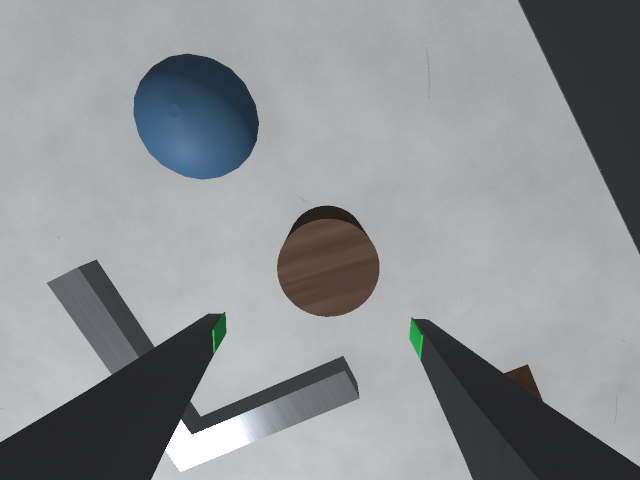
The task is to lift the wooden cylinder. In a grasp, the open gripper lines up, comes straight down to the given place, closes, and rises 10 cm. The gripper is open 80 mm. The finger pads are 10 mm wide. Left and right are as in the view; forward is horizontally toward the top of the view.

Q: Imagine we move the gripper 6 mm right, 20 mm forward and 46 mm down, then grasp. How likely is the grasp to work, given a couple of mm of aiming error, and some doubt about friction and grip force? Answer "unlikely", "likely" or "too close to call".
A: likely

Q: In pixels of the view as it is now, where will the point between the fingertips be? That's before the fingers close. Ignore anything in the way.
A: (329, 253)

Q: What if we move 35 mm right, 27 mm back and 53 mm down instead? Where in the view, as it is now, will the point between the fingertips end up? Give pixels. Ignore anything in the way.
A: (375, 324)

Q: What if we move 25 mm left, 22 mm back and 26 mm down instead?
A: (271, 339)
